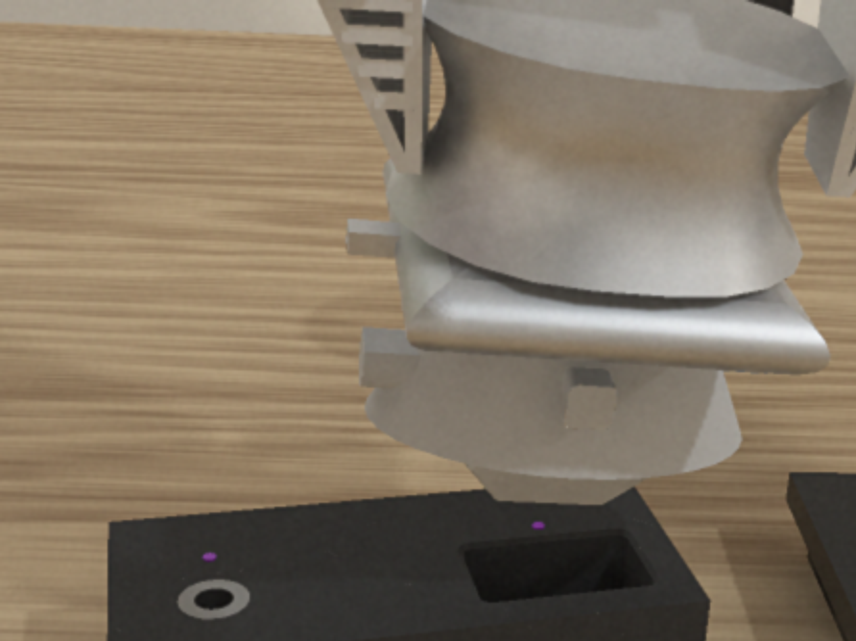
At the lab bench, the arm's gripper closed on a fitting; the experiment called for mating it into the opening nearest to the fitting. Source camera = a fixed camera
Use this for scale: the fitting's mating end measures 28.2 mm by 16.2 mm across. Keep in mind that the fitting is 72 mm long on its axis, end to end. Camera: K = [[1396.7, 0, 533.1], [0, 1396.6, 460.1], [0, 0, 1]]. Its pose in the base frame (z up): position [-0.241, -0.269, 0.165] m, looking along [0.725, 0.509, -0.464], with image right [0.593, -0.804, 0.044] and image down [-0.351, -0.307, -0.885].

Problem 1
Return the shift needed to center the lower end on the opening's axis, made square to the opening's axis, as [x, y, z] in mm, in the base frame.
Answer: [3.1, -1.1, 0.0]
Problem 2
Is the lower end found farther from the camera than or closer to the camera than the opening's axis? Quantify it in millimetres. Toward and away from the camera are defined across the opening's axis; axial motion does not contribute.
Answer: Closer, 2 mm
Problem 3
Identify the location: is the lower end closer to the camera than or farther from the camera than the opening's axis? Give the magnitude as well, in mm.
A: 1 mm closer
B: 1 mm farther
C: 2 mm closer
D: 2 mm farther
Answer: C
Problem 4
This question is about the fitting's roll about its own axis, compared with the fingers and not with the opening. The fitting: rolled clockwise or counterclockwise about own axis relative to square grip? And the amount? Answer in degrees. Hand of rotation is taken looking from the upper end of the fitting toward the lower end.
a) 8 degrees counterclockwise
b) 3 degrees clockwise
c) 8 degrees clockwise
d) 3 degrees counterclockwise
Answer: a
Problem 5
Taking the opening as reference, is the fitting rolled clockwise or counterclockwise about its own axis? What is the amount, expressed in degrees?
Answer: Clockwise, 6 degrees
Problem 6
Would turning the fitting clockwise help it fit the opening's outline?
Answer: No.
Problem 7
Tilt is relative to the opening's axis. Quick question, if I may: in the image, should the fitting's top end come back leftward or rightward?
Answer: It should come back 6° leftward.
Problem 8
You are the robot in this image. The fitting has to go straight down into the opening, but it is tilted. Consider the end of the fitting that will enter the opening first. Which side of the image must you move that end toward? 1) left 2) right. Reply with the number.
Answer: 2
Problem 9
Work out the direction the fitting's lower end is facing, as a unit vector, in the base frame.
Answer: [0.00, 0.13, -0.99]
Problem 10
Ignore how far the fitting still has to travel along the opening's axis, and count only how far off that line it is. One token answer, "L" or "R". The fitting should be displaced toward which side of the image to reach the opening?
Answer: R
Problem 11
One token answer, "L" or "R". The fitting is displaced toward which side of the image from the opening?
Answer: L
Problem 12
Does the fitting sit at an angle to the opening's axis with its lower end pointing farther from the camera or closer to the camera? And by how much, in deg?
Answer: Farther, 4 degrees
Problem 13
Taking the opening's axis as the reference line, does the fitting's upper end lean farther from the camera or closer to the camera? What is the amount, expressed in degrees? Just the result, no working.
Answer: Closer, 4 degrees
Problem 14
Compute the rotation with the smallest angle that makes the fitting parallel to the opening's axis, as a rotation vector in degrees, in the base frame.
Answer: [-8, 0, 0]
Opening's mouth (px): (557, 563)
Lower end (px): (545, 484)
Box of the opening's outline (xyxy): [460, 529, 657, 600]
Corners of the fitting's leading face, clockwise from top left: (486, 464), (593, 469), (605, 505), (493, 500)
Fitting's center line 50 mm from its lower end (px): (602, 180)
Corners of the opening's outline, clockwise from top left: (460, 546), (625, 529), (657, 582), (482, 600)
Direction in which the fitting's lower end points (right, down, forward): [-0.15, 0.84, 0.53]
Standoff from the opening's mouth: 15 mm
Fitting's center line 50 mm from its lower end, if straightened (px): (562, 168)
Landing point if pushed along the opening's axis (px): (540, 569)
